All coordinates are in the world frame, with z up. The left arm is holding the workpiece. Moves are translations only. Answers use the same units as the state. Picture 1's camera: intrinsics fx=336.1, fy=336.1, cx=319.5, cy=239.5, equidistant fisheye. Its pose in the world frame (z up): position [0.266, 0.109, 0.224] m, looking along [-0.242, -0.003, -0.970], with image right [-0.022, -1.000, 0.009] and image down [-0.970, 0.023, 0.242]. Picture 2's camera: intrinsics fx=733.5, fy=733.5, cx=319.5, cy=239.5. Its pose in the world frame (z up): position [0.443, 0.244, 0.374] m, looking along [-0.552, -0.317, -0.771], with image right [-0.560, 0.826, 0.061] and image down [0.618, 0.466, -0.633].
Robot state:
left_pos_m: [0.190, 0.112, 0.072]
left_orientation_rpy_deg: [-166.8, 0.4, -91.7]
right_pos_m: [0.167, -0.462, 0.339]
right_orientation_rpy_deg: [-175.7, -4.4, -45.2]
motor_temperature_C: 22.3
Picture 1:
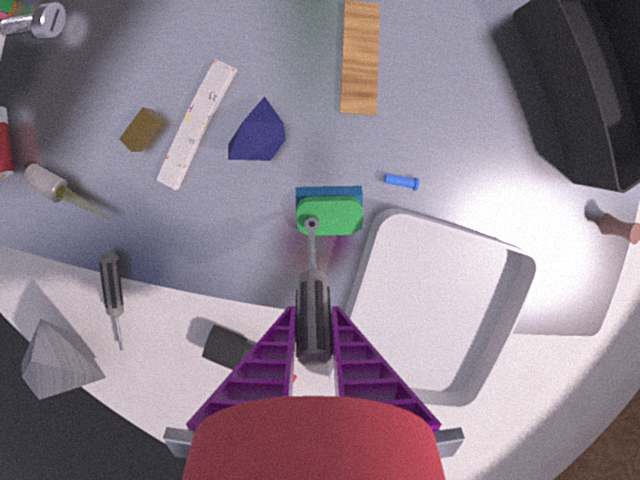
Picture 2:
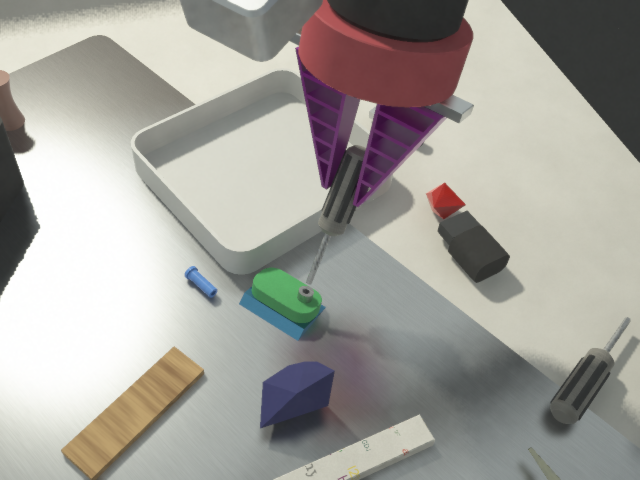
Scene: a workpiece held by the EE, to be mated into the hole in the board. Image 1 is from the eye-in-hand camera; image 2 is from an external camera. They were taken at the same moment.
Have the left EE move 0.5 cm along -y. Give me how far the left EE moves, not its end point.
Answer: [0.000, -0.005, 0.000]
